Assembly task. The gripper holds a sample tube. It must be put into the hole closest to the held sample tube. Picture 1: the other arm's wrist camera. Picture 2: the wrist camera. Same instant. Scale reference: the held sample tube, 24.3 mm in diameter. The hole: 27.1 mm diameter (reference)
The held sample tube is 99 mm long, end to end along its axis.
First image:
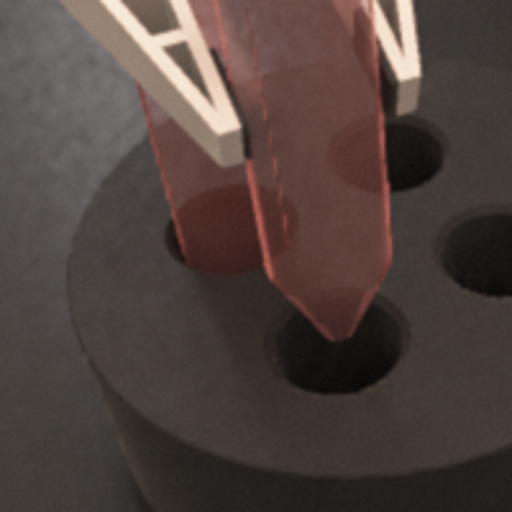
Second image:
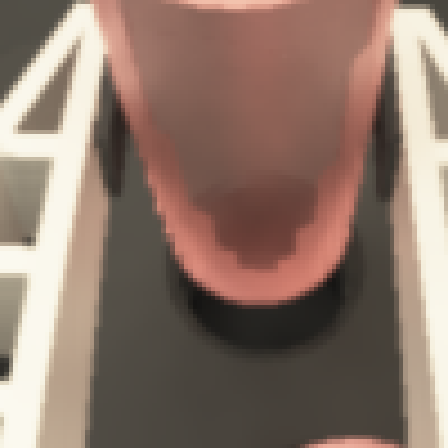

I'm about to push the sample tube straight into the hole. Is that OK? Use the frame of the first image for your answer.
Yes. It's lined up and straight, so slide it straight in.
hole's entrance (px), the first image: (337, 339)
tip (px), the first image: (338, 329)
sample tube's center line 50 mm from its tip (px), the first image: (313, 142)
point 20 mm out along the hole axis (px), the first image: (327, 272)
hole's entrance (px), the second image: (264, 264)
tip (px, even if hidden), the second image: (261, 257)
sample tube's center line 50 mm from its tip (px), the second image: (253, 133)
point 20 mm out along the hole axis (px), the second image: (262, 231)
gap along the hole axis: 3.2 mm
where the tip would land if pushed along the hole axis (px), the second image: (261, 262)
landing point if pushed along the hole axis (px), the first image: (340, 340)
